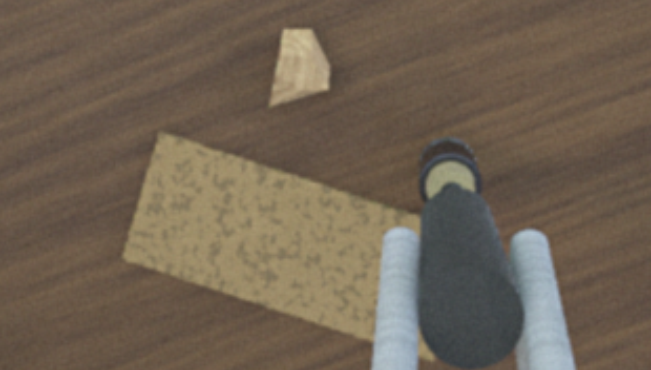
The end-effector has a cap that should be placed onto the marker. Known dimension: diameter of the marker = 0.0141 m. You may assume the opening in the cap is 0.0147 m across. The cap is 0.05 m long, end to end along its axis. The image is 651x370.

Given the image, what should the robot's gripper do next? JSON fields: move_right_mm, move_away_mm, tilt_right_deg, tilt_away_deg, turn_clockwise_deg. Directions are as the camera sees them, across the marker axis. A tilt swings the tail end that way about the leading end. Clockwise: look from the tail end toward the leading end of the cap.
{"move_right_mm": 0.0, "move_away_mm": 0.0, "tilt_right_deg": 0, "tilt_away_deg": 0, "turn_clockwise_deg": 0}

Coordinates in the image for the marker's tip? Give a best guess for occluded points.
[452, 200]

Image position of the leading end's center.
[456, 222]

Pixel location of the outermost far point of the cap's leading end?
[461, 257]

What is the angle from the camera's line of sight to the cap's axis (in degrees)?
17°

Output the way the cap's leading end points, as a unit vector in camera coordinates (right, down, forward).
[0.02, -0.05, 1.00]

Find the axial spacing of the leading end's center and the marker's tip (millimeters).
19.4 mm

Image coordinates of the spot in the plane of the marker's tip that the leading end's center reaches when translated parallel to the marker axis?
[452, 200]
